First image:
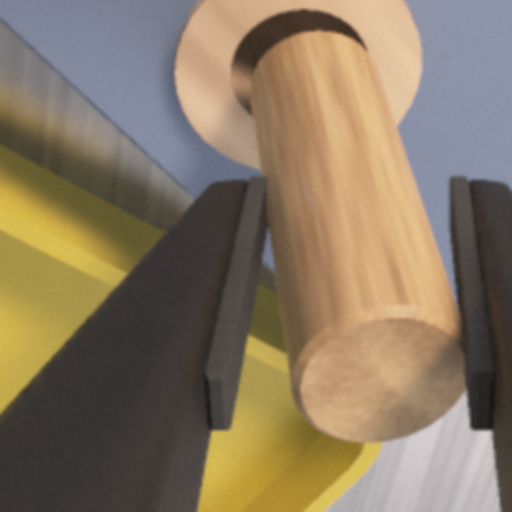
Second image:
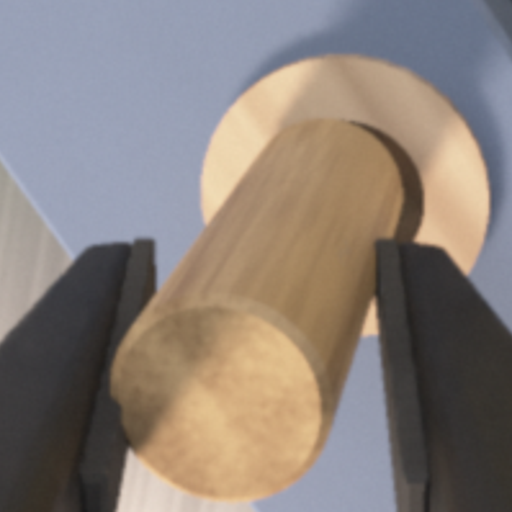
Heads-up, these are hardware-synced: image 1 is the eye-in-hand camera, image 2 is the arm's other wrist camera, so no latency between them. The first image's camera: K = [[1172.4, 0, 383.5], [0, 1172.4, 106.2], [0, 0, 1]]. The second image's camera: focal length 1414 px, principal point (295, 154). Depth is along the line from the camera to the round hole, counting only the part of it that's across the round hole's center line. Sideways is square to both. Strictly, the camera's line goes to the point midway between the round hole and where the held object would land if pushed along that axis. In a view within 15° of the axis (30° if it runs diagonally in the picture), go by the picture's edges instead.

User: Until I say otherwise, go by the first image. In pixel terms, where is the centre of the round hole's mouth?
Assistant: (300, 71)
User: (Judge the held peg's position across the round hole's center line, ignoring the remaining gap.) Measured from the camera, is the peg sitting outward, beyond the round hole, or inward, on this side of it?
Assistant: Outward
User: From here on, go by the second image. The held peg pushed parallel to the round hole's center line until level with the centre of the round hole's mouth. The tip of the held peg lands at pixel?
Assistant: (328, 187)
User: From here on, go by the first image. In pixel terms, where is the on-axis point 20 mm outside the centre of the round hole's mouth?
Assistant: (326, 189)
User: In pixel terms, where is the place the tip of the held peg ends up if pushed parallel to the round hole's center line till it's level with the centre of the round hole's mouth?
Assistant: (313, 80)
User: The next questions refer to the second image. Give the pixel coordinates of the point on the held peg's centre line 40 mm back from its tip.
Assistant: (222, 395)
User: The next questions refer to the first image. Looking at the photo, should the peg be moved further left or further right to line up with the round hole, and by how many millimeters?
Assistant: Further left, 1 mm
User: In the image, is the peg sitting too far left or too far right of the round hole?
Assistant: Right
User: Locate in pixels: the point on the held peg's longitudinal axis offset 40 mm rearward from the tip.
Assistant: (381, 370)
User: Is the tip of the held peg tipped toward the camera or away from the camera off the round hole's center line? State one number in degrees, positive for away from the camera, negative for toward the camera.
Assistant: 1
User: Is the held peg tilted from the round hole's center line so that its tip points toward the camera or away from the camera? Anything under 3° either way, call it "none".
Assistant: none
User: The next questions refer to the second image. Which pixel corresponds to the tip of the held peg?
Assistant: (326, 190)
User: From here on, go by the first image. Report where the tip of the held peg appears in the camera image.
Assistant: (314, 86)
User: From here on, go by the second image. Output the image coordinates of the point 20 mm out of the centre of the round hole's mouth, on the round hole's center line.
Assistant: (304, 278)
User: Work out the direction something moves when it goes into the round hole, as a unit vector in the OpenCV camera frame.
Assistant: [0.17, -0.25, 0.95]
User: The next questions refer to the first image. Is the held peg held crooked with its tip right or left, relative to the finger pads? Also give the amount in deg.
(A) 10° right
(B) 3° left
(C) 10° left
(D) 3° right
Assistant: C
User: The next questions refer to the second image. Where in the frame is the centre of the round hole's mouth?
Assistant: (342, 200)
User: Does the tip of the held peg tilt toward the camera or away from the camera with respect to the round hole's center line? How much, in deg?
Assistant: toward, 1°
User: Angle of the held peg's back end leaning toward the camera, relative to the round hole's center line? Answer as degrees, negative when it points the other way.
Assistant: -1
